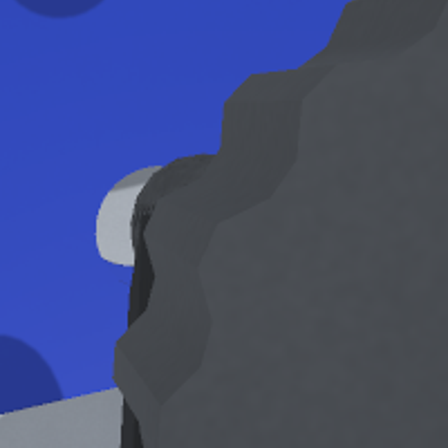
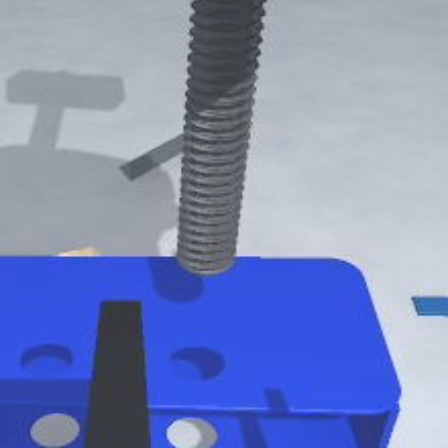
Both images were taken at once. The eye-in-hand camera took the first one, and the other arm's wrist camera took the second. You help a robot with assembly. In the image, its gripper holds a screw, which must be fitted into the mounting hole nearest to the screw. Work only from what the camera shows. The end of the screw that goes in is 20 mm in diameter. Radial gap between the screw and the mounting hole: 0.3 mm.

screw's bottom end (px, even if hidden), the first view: (203, 228)
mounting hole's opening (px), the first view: (159, 230)
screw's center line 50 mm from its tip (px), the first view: (301, 274)
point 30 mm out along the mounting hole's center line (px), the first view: (188, 248)
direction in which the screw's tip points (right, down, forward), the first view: [-0.02, -0.17, 0.99]
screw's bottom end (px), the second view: (205, 259)
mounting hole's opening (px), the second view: (196, 361)
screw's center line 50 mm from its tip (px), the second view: (218, 114)
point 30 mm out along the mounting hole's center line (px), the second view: (200, 296)
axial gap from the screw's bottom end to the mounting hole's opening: 4.25 cm
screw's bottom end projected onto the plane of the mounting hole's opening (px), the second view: (198, 354)
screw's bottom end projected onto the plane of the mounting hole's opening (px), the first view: (159, 206)

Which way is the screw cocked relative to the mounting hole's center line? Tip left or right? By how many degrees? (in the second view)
left, 1 deg

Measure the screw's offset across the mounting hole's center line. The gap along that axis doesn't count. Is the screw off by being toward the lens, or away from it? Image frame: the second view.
Away from the lens, 3.8 mm.
